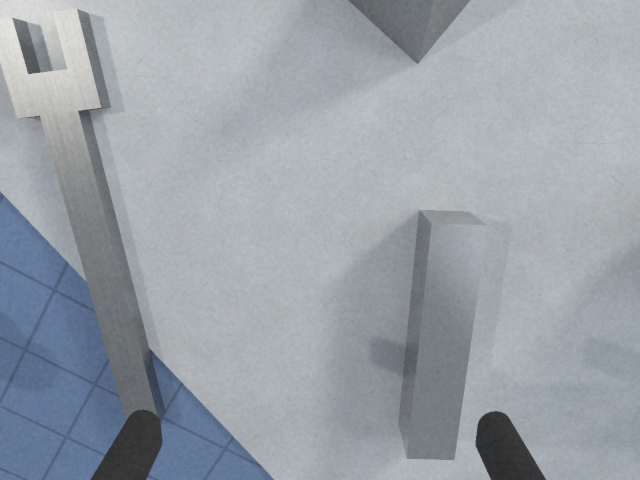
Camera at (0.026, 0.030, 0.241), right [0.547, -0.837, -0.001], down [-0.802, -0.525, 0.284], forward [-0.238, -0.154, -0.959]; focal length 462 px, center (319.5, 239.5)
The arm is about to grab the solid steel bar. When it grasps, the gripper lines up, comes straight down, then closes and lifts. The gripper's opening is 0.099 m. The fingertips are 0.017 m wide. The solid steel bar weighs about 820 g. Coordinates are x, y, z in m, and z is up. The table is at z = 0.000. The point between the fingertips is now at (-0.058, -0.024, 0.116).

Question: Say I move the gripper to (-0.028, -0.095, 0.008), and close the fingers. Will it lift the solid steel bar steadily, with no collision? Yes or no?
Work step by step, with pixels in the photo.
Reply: Open fingertips: (366, 317) and (545, 318)
Their height above the table: 0.008 m
Way in: clear.
The fingers overlap it by 0.021 m from their tips.
Width at the pads: 0.027 m
Once gripped, the pads press on it about 5° from head-on.
Weight: about 820 g
Center of mass: (437, 337), 0.008 m horizontally from the middle of where it's gripped
The pads can hold that.
Answer: Yes

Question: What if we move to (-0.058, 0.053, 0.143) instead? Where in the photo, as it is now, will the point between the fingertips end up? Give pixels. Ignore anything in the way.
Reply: (47, 354)

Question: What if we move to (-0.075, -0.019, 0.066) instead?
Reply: (286, 372)

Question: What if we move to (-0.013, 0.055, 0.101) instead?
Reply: (177, 168)

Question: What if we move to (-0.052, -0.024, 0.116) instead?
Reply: (328, 416)

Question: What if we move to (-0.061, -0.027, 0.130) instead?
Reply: (319, 473)

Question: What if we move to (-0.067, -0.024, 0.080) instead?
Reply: (306, 383)
